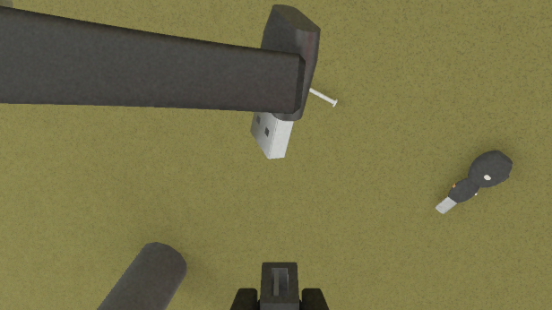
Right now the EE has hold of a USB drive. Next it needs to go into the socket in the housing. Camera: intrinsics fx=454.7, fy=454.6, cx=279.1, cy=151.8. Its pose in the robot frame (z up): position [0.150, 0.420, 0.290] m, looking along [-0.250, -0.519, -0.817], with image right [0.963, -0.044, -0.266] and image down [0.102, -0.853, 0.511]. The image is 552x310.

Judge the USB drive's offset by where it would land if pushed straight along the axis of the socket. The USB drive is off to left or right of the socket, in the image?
Left
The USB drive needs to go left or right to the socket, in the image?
Right
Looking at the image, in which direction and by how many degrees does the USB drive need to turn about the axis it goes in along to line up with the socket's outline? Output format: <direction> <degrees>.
clockwise 26
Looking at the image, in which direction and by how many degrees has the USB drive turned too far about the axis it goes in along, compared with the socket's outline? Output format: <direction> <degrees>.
counterclockwise 26
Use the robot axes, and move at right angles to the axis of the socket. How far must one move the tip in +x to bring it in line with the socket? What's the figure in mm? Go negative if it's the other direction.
3.1
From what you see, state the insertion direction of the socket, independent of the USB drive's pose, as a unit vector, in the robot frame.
[0.00, -0.99, 0.16]
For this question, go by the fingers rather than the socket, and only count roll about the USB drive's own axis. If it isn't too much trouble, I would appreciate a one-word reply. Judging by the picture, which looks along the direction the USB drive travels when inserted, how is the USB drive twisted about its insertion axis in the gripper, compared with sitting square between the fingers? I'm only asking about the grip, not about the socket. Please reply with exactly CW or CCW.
CCW
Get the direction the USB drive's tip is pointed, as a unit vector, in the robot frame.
[-0.25, -0.97, 0.01]
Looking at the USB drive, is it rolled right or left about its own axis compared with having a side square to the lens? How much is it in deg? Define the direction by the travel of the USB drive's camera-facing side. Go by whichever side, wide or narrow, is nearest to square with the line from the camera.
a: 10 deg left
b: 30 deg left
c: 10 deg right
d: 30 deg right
d
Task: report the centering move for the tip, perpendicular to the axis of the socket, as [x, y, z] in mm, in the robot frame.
[3.1, -0.1, -0.7]
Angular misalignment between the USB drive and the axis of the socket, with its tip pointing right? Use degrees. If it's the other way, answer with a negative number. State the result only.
-12
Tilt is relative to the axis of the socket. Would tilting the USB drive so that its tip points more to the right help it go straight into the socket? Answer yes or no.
yes
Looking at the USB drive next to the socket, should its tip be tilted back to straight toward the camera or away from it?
Its tip should be tilted back toward the camera.
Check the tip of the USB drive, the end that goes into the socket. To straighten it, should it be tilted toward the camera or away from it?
Toward the camera
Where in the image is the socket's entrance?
(279, 281)
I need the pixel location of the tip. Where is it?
(266, 144)
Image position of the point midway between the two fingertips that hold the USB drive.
(298, 81)
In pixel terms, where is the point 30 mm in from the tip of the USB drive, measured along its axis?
(293, 28)
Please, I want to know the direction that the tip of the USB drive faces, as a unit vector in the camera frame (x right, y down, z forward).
[-0.20, 0.81, 0.56]
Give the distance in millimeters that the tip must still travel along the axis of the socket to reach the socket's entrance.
41.2 mm
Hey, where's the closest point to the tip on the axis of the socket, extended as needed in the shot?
(279, 144)
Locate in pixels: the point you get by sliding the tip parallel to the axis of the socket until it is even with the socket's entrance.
(268, 281)
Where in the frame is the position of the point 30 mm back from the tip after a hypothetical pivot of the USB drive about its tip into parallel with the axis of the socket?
(265, 18)
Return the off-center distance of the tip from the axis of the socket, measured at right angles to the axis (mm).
3.2 mm
